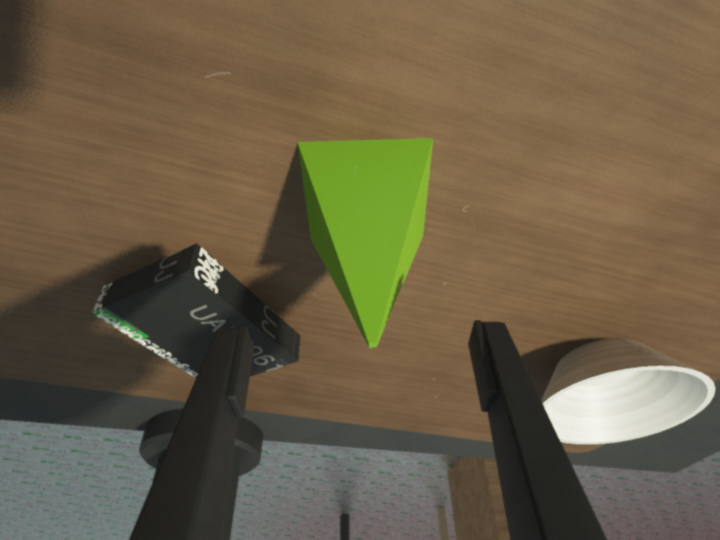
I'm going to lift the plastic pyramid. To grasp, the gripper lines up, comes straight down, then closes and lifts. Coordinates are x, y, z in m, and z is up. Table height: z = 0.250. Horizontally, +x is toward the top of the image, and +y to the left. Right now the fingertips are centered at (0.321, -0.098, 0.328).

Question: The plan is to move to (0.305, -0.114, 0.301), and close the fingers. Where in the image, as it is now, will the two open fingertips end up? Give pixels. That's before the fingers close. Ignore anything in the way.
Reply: (310, 298) and (492, 293)

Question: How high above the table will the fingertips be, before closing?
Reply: 0.051 m

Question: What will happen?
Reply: It's held firmly, and lifts cleanly.

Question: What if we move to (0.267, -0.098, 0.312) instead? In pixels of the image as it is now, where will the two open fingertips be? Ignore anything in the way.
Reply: (278, 378) and (440, 374)

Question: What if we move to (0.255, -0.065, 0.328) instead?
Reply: (194, 432) and (358, 428)

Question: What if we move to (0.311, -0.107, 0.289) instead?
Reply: (292, 262) and (470, 258)

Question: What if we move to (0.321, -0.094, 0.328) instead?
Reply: (236, 336) and (456, 331)

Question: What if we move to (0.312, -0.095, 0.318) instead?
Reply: (250, 326) and (450, 321)

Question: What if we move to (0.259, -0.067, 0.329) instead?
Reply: (196, 428) and (363, 423)

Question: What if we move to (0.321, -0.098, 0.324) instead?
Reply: (252, 324) and (468, 318)
